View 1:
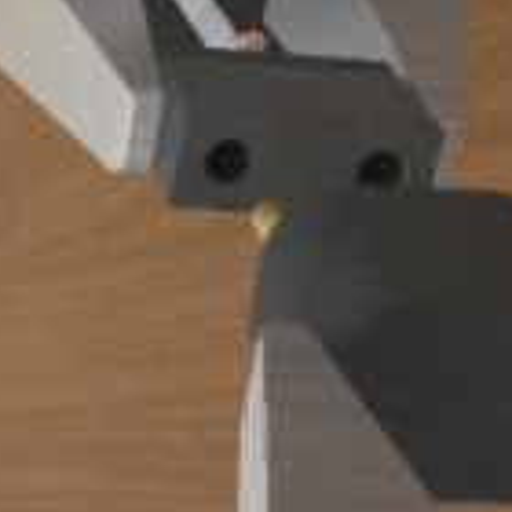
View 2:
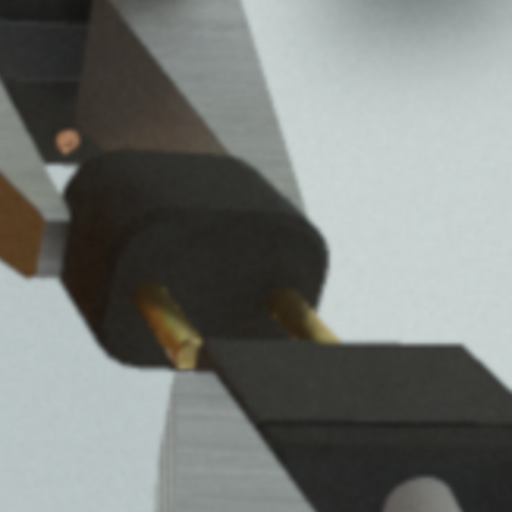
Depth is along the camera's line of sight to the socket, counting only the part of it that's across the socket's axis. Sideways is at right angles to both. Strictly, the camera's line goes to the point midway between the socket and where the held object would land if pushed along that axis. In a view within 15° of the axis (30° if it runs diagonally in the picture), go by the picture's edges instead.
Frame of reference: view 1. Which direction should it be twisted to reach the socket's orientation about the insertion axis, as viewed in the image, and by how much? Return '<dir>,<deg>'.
clockwise,2.0

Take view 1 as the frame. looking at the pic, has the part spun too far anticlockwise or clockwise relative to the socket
anticlockwise

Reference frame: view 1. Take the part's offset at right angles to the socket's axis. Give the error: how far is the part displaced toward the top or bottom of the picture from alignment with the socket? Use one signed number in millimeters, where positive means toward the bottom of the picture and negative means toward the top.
+1.7 mm

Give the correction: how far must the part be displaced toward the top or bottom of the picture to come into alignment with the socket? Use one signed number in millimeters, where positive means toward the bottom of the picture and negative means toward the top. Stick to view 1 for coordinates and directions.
-1.7 mm

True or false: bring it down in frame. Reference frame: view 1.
False

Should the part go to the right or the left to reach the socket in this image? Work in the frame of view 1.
The left
